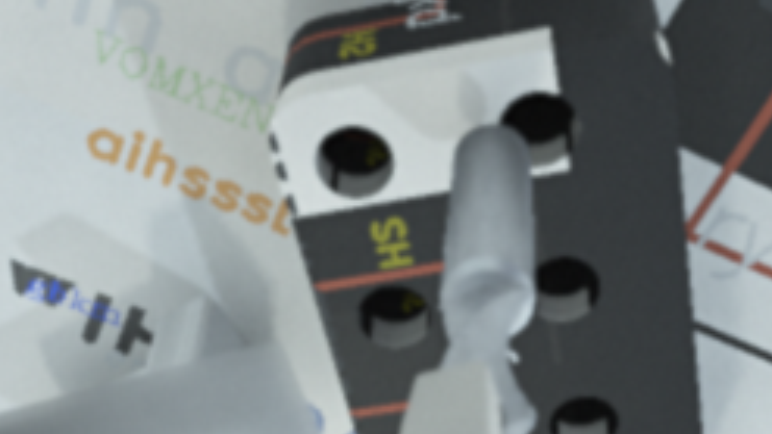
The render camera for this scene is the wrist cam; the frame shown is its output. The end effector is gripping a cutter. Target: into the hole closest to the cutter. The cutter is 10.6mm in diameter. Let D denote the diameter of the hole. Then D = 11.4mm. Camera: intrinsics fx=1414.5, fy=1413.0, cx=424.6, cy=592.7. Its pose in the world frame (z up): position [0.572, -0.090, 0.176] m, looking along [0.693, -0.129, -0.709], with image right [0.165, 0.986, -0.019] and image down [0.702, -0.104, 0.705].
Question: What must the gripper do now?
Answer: Swing the cutter's tail end 5° away from the camera, pivoting on its leading end. Shift the cutter 7 mm right and 1 mm towards the camera. Then slide it straight in.

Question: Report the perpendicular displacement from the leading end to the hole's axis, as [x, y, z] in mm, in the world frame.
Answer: [-0.7, 6.6, 0.0]

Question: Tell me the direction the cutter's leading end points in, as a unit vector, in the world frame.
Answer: [0.10, 0.01, -1.00]

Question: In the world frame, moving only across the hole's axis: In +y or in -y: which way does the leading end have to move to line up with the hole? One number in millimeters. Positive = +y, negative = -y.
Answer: 7
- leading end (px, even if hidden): (491, 159)
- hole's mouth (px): (538, 130)
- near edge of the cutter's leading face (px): (489, 128)
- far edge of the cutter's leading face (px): (493, 188)
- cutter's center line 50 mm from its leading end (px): (486, 341)
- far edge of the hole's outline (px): (539, 167)
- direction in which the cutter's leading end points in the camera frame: [0.05, -0.63, 0.77]
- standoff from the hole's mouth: 5 mm
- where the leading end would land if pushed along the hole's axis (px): (491, 142)
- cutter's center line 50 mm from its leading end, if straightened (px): (498, 378)
